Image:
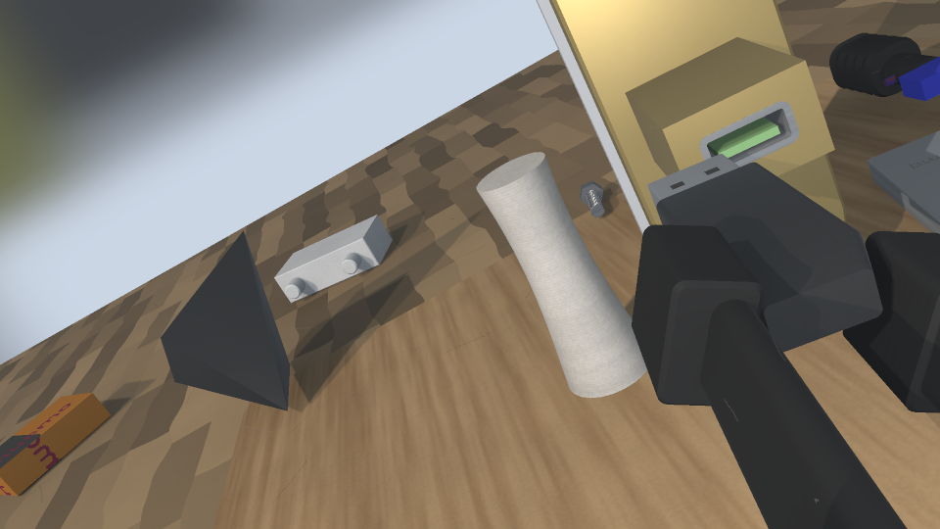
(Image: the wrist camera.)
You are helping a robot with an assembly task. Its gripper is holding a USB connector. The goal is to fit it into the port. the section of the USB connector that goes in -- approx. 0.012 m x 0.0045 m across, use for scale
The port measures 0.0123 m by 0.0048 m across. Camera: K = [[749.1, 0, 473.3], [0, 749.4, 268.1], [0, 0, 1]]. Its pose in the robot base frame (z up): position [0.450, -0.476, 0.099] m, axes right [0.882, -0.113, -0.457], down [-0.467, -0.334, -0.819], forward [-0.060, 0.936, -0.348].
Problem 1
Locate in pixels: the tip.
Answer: (688, 181)
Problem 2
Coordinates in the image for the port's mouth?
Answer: (749, 139)
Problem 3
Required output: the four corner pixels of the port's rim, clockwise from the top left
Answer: (705, 143), (782, 107), (792, 135), (716, 170)
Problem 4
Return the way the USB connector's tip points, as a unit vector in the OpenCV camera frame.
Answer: [-0.01, -0.38, 0.93]
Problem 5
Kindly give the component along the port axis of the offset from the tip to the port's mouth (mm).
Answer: 3.5 mm
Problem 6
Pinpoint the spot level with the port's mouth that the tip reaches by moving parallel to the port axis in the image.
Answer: (682, 175)
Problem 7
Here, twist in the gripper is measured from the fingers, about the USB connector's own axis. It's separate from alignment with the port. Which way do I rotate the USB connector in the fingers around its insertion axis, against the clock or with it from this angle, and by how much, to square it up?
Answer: With the clock, 25°
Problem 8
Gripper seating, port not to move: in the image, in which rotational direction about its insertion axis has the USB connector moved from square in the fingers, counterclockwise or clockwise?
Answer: Counterclockwise
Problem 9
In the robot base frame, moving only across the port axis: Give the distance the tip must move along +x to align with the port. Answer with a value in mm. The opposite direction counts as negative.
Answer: 11.1
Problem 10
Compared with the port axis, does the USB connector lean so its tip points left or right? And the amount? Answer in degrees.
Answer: Left, 1 deg
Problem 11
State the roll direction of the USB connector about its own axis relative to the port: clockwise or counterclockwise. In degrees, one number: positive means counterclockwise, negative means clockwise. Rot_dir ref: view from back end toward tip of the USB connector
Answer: -3
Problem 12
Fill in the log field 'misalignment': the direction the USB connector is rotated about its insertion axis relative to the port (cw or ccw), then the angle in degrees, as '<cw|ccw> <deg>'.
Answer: cw 3
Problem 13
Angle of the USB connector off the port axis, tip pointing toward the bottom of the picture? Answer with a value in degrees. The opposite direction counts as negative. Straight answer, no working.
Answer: 1
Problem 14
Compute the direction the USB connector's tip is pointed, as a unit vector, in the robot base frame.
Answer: [0.11, 0.99, -0.01]
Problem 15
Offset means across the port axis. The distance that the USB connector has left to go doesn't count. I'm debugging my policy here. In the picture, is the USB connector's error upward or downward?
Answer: Downward
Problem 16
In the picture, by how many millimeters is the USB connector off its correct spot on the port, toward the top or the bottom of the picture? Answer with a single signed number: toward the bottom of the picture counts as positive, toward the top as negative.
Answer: +5.7 mm
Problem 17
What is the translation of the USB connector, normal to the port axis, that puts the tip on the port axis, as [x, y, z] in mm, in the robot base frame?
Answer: [11.1, -1.5, 0.6]
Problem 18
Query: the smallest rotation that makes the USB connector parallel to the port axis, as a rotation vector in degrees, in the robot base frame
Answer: [0, 0, -1]
